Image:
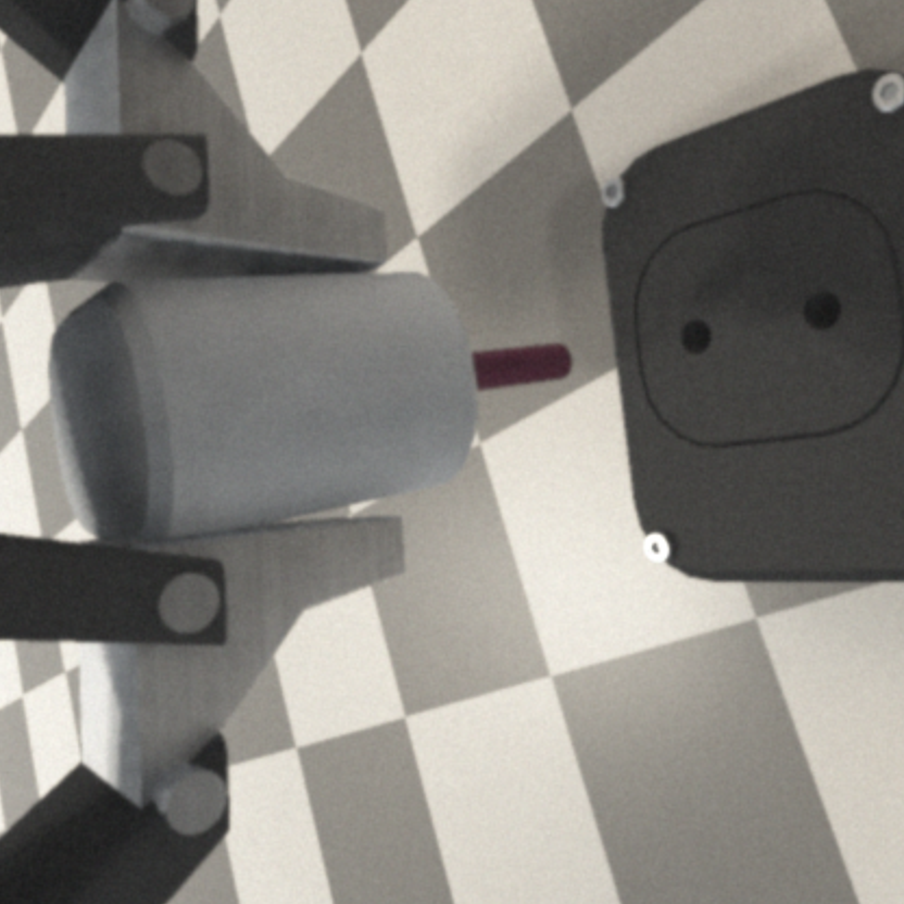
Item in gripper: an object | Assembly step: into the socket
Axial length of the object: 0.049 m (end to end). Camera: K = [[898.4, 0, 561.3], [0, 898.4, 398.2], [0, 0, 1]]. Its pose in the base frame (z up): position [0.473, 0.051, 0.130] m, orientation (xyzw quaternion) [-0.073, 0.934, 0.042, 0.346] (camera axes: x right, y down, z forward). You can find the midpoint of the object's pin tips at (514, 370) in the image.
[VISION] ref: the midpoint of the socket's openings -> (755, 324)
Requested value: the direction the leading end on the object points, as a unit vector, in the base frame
[-0.12, -0.11, -0.99]
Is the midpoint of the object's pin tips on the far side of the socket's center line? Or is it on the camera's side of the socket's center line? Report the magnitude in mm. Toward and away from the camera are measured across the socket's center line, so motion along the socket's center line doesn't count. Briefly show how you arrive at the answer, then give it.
Leading end at (514, 370), socket at (755, 324)
Gap along the axis ≈ 26.8 mm
Pushed straight in, it lands at (638, 370)
Its miss has a component of 114.9 px away from the camera
Scale that way ≈ 6.02 px/mm
Offset = 114.9 / 6.02 = 19.1 mm
Answer: 19.1 mm to the far side
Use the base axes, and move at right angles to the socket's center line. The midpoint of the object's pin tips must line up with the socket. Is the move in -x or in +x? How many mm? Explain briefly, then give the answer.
Move down in the image ≈ -6.9 mm, along [-0.11, 0.99, 0.00]
Move away from the camera ≈ -19.1 mm, along [0.99, 0.11, 0.00]
x: -6.9 × -0.11 + -19.1 × 0.99 = -18.2 mm
Answer: 18.2 mm -x
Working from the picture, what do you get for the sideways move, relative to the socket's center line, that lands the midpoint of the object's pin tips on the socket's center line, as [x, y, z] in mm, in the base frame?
[-18.2, -8.9, 0.0]
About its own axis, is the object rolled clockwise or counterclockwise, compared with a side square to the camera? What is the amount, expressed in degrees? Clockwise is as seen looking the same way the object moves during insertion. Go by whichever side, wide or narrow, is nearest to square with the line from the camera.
3 degrees counterclockwise
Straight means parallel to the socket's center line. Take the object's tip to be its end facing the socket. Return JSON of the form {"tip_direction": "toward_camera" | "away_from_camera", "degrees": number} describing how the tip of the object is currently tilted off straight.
{"tip_direction": "toward_camera", "degrees": 8}
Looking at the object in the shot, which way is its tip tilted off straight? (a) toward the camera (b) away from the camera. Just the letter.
a
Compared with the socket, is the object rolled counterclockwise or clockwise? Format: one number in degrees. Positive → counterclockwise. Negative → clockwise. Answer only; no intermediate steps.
-1
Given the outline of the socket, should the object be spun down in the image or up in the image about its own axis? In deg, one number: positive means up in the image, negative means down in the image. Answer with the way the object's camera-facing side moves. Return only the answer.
+1
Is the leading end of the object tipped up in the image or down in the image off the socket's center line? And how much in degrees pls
6 degrees up
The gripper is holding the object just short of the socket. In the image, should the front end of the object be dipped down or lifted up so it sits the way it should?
down
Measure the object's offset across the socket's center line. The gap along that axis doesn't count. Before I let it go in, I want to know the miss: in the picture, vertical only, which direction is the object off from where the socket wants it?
Down
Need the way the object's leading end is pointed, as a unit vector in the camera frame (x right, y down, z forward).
[0.75, -0.12, 0.65]
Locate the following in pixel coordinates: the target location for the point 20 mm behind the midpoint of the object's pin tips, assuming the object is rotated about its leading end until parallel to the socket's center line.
(387, 371)
